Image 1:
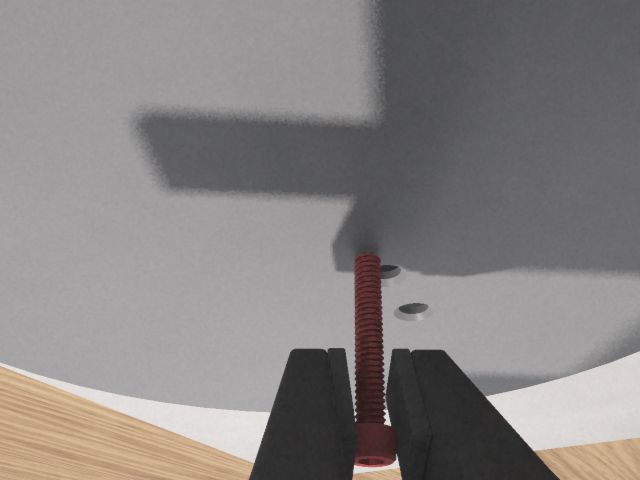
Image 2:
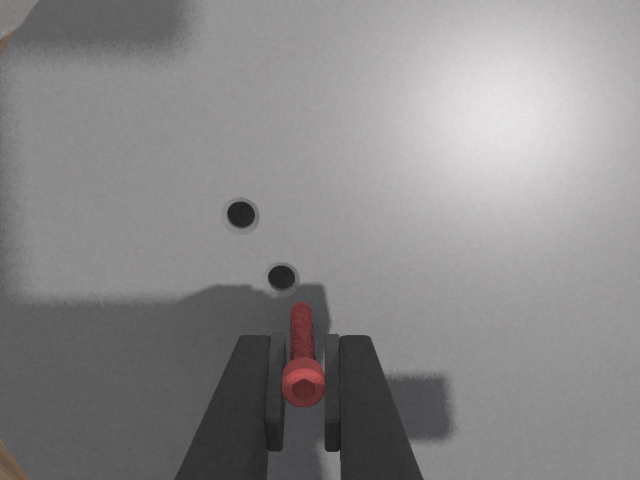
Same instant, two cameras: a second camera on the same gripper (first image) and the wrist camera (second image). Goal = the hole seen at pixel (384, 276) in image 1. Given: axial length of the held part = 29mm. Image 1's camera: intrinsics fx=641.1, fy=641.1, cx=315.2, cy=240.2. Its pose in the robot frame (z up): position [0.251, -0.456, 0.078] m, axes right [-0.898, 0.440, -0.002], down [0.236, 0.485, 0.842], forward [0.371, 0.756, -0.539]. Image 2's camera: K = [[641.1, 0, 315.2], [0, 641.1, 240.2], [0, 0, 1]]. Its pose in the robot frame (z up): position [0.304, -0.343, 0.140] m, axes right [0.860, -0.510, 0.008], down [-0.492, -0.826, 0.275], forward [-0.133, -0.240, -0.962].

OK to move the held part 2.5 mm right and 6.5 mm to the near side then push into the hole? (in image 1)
No. That move goes the wrong way. Move the held part 2.5 mm right and 6.5 mm to the far side. Then push it straight in.
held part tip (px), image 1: (367, 259)
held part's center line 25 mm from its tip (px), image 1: (370, 430)
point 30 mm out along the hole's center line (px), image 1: (397, 477)
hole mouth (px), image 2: (281, 280)
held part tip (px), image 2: (301, 311)
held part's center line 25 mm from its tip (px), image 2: (303, 376)
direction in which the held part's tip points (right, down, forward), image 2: [-0.03, -0.28, 0.96]
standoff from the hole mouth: 0.7 mm
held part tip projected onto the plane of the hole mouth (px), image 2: (301, 309)
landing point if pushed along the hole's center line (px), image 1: (367, 255)
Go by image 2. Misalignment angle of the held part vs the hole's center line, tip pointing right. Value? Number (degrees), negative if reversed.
-1
